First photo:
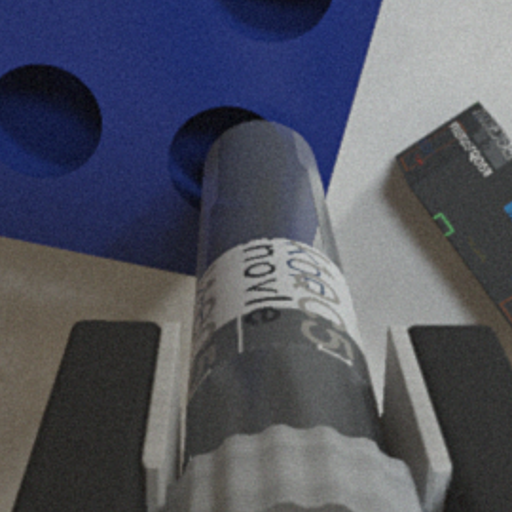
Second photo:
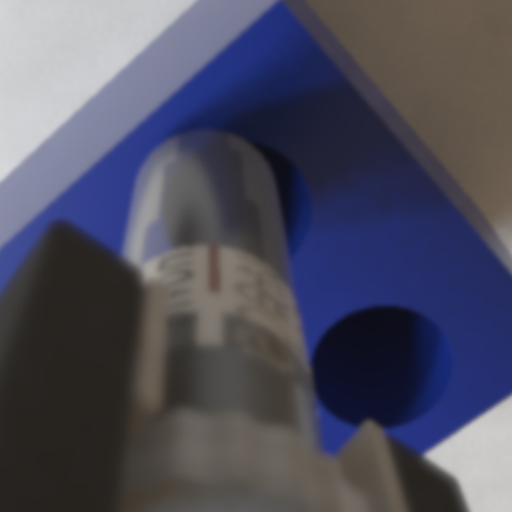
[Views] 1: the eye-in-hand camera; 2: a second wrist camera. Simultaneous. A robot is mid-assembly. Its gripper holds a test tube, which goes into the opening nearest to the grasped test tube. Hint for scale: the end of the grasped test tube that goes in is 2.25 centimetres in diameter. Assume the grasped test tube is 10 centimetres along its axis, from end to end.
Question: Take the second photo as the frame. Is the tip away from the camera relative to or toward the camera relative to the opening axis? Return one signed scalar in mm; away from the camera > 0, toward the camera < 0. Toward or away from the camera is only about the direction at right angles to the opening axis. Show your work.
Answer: The second photo: tip at (204, 197), opening at (236, 212)
The first photo: tip at (260, 172), opening at (227, 162)
Let g be the gap along the axis, d the offset away from the second photo's camera, and s the offset to the right in the second photo
s ≈ -5.0 mm
In the second photo it looks -2.9 mm out along the axis: 0.34 g + 0.94 d + 0.04 s = -2.9
In the first photo it looks 1.8 mm out along the axis: 0.38 g - 0.71 d + 0.59 s = 1.8
Solving: g = 4.3 mm, d = -4.4 mm
So: -4.4
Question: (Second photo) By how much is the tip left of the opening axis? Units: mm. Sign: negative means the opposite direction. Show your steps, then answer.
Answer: Tip at (204, 197), opening at (236, 212)
Gap along the axis ≈ 4.2 mm
Pushed straight in, it lands at (204, 188)
Its miss has a component of 30.6 px left
Scale that way ≈ 6.14 px/mm
Offset = 30.6 / 6.14 = 5.0 mm
So: 5.0
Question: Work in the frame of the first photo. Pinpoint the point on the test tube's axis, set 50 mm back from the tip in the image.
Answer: (272, 312)
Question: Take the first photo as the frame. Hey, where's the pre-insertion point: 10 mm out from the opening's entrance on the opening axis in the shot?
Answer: (226, 182)
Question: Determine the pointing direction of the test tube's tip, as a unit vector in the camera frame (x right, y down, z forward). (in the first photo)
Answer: [0.00, -0.28, 0.96]
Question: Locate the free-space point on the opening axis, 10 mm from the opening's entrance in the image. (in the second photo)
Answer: (238, 234)
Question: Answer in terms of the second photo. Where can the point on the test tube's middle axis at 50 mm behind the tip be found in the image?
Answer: (204, 337)
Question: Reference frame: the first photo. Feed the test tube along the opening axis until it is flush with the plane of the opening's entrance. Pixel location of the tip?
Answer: (259, 164)
